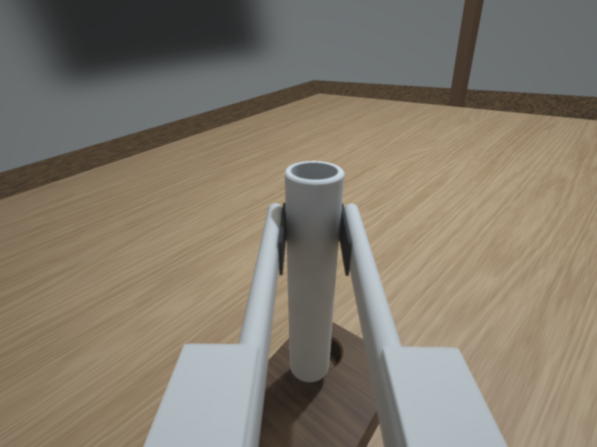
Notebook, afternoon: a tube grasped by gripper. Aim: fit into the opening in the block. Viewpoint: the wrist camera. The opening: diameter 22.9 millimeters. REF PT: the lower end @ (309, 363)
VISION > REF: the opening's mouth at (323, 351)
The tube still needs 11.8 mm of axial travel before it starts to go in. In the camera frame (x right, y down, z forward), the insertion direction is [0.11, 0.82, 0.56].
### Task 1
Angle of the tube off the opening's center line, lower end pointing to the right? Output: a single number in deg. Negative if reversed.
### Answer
-6
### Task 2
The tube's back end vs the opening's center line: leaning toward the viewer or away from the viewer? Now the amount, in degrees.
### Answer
away, 3°
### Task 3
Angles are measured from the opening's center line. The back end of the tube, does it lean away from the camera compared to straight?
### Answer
Yes
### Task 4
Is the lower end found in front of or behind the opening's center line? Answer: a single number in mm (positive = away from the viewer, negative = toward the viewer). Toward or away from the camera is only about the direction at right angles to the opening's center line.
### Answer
-13.8
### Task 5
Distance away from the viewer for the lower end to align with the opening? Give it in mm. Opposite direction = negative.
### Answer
+13.8
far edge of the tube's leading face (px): (307, 346)
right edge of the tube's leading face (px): (328, 361)
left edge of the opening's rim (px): (305, 353)
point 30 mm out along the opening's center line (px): (320, 321)
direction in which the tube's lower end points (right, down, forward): [0.00, 0.86, 0.52]
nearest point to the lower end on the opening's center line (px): (322, 340)
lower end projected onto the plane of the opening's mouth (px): (311, 374)
